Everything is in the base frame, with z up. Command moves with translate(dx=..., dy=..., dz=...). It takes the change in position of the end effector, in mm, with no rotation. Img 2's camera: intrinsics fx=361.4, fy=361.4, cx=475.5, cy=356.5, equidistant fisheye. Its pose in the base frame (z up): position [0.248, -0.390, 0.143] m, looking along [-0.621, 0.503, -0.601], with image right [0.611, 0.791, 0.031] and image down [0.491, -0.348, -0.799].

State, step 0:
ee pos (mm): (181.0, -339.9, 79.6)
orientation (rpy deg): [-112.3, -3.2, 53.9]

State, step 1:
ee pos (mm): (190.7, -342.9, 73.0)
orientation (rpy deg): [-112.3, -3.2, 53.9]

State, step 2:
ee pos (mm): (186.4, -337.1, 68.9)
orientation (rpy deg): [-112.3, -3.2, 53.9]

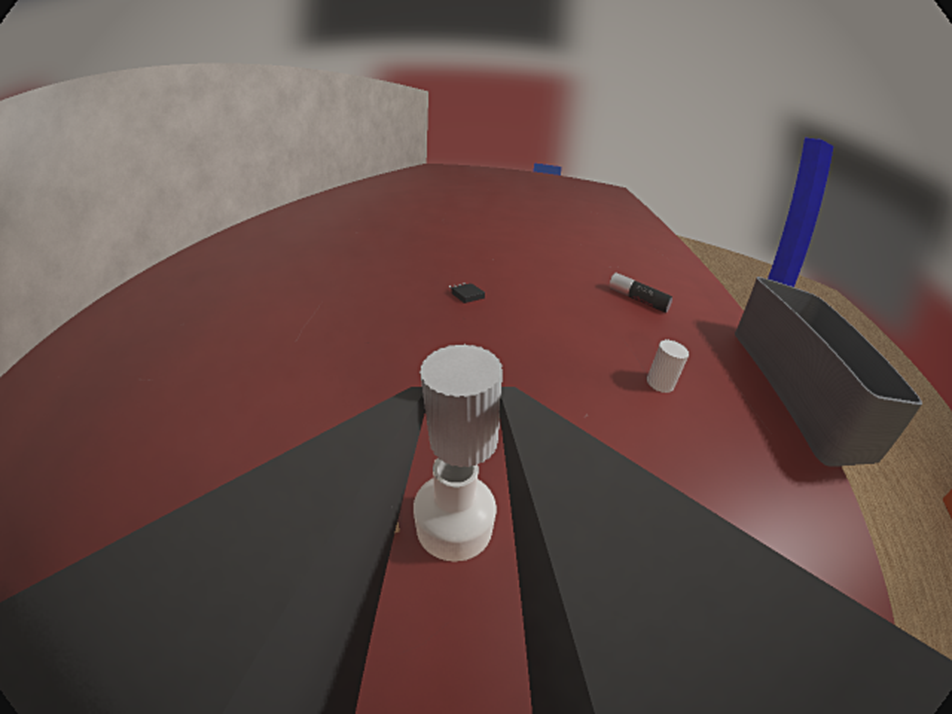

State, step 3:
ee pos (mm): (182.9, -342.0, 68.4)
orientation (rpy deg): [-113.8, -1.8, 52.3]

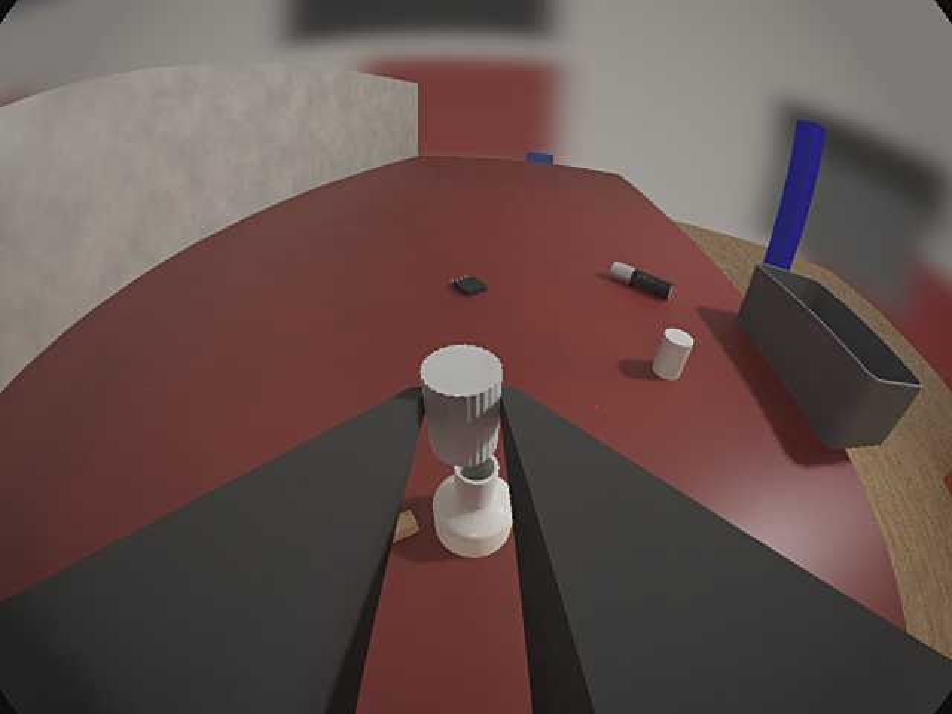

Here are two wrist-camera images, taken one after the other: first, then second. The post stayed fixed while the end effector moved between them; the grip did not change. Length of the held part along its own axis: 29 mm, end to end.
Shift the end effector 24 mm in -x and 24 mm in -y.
translate(dx=-24.0, dy=-24.0, dz=0.0)
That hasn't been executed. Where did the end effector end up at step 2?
(186.4, -337.1, 68.9)
